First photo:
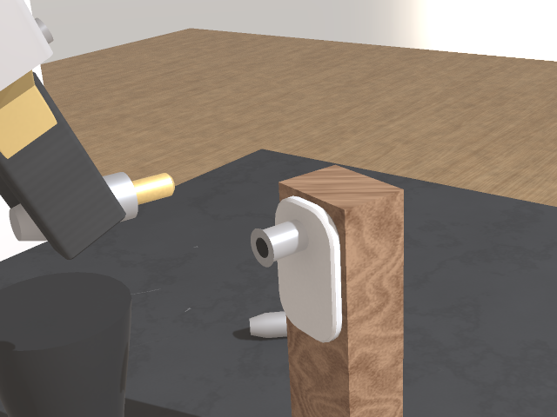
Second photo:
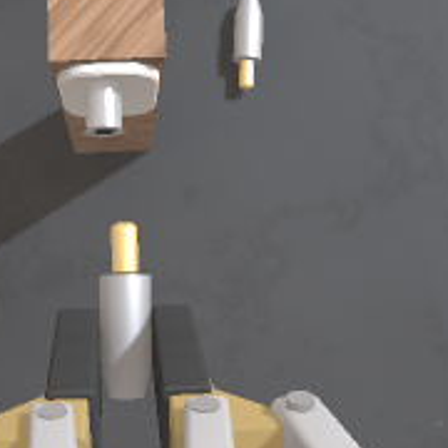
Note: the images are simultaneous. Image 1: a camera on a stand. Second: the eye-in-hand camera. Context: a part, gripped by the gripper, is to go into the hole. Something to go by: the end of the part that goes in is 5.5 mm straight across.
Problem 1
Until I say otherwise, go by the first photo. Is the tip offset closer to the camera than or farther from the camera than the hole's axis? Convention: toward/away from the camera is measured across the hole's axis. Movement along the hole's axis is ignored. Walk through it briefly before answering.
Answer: The first photo: tip at [170, 183], hole at [262, 247]
The second photo: tip at [124, 223], hole at [104, 131]
Let g be the gap along the axis, d the offset away from the first photo's camera, and s the offset downward in the first photo
s ≈ -21.9 mm
In the first photo it looks 15.0 mm out along the axis: 0.86 g + 0.5 d + 0.03 s = 15.0
In the second photo it looks 3.5 mm across the axis (right is positive): -0.89 d + 0.45 s = 3.5
Solving: g = 26.9 mm, d = -15.0 mm
Answer: Closer
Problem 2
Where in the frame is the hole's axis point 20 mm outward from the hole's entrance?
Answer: [197, 270]
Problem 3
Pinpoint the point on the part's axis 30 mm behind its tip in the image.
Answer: [45, 217]
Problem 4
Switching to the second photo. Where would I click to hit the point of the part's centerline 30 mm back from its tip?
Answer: [126, 366]
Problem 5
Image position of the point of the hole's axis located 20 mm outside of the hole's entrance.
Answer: [107, 210]
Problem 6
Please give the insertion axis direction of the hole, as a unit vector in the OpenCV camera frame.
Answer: [-0.04, -1.00, 0.09]
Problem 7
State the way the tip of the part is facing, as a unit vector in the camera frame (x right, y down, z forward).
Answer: [-0.02, -1.00, 0.09]
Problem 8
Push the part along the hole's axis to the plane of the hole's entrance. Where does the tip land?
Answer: [119, 101]
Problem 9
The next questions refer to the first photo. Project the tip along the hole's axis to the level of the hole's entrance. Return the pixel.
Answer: [265, 157]
